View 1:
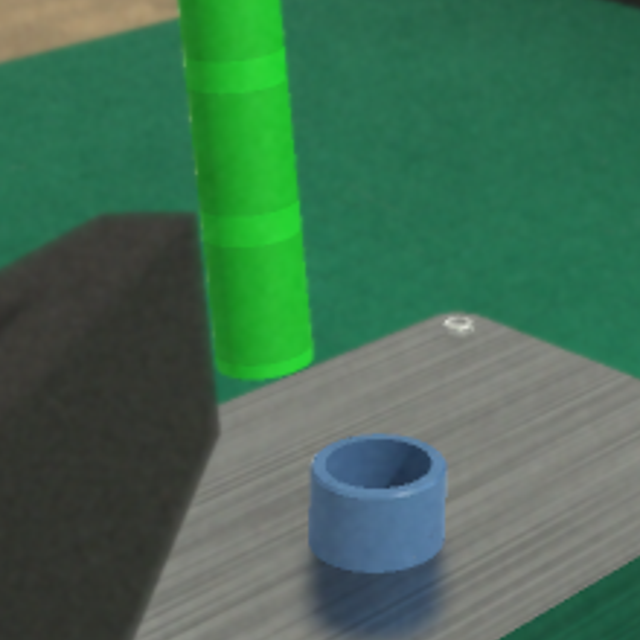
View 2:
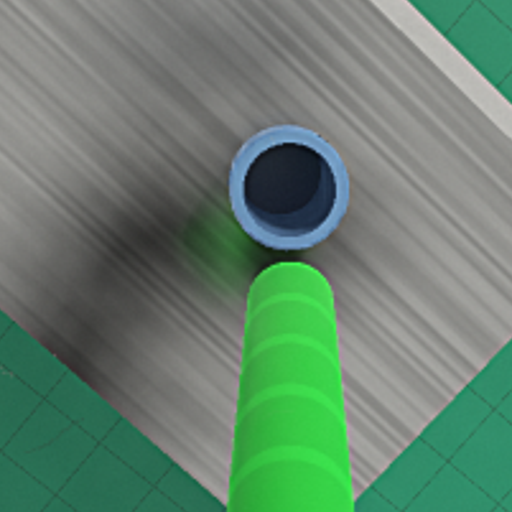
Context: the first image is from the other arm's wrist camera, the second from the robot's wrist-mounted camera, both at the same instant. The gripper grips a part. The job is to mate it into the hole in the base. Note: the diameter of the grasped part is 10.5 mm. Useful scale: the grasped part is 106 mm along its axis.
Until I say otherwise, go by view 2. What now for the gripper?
Tilt the part's rear end 3° right and 6° up in the image, pivoting on its leading end. Move the part 0.5 mm right and 12.7 mm up in the image. Then slide it straight in.
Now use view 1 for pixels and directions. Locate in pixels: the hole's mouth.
(378, 463)
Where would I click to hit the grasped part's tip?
(265, 360)
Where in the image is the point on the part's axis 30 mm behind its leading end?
(239, 102)
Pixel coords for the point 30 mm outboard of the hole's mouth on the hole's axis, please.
(384, 218)
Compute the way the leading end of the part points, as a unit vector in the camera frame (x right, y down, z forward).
[0.02, 0.96, 0.29]
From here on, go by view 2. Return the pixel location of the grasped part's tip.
(290, 304)
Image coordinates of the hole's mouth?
(289, 190)
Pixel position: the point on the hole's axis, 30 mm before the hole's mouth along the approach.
(302, 213)
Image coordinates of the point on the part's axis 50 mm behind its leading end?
(290, 438)
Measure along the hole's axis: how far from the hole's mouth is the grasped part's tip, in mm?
12.4 mm
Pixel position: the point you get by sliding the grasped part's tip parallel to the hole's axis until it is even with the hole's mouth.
(285, 289)
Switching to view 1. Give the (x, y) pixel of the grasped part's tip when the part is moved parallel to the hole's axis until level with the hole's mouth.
(264, 460)
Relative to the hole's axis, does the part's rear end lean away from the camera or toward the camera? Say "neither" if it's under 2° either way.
away
